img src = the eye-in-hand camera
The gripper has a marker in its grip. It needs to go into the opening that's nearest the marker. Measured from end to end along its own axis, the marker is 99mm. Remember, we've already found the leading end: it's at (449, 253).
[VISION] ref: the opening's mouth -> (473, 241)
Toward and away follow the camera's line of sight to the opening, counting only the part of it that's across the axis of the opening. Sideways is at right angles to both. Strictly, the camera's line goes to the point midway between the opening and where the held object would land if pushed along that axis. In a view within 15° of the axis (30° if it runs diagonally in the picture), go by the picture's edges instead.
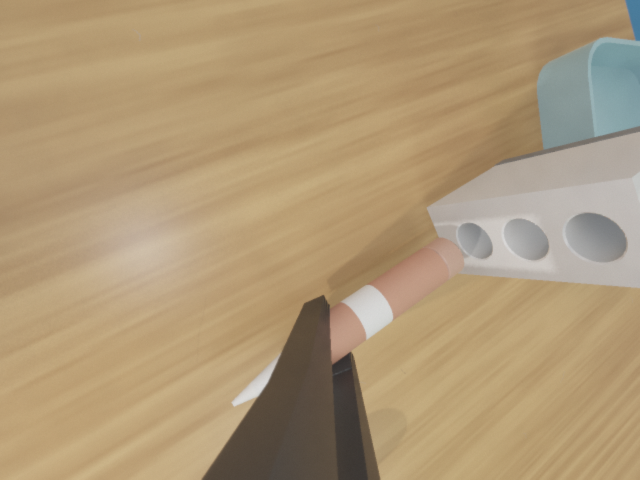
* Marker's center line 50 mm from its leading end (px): (354, 319)
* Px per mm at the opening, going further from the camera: 1.6
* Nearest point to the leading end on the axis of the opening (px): (454, 254)
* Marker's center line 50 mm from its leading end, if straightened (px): (355, 319)
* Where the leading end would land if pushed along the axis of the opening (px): (468, 241)

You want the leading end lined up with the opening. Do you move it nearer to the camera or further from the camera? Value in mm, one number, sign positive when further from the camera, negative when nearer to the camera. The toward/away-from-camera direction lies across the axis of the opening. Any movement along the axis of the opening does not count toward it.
-2.6

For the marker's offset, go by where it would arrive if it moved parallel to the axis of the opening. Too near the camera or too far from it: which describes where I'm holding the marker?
Too far from it.

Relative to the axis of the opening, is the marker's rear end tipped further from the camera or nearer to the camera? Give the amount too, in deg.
Further, 1°

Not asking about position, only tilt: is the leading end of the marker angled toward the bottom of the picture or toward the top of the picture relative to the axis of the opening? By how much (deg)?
0°
